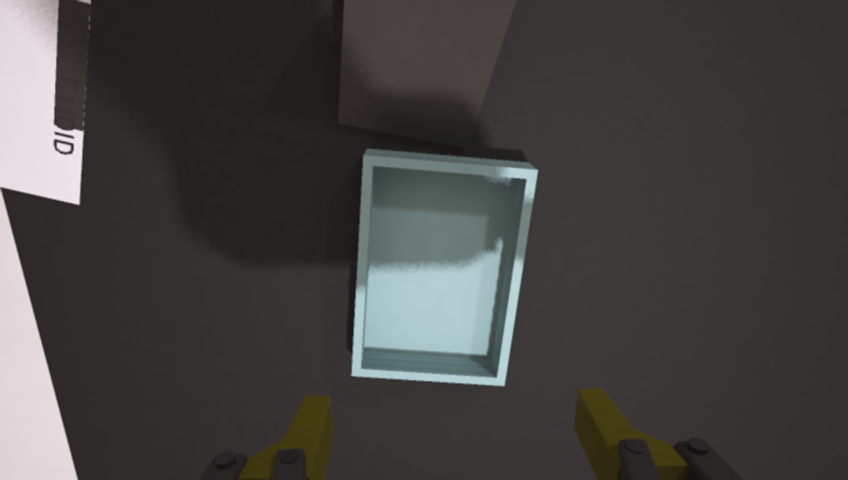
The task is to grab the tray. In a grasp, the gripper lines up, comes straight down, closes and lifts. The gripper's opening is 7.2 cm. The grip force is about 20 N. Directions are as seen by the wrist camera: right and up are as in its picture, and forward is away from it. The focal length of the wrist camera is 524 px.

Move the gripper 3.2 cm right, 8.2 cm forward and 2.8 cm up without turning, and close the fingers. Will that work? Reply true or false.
true
